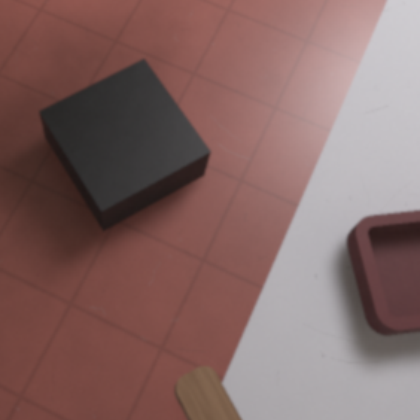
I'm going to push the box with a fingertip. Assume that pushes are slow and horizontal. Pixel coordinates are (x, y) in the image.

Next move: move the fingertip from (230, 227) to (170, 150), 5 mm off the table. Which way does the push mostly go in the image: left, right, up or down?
up

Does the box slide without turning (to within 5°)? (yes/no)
no
